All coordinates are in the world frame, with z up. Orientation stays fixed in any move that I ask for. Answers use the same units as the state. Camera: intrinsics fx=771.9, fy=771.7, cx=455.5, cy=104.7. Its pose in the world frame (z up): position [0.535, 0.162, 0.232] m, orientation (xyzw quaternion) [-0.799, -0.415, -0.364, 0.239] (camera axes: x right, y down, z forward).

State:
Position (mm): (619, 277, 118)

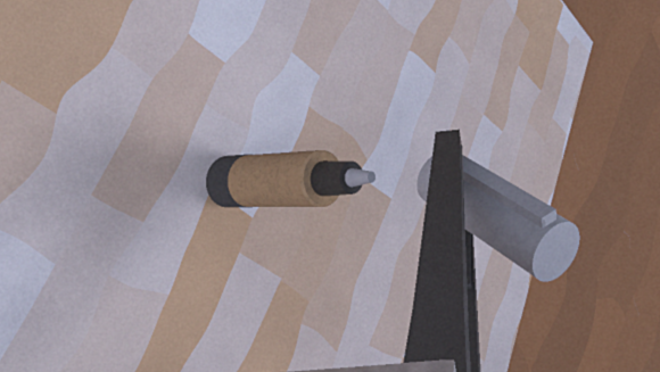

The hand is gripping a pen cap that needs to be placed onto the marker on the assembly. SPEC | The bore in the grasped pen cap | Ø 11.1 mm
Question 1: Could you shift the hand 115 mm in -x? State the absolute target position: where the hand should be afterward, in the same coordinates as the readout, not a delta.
(504, 277, 118)
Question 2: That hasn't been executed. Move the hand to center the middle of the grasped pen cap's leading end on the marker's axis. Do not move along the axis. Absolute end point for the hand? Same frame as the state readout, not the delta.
(616, 274, 118)
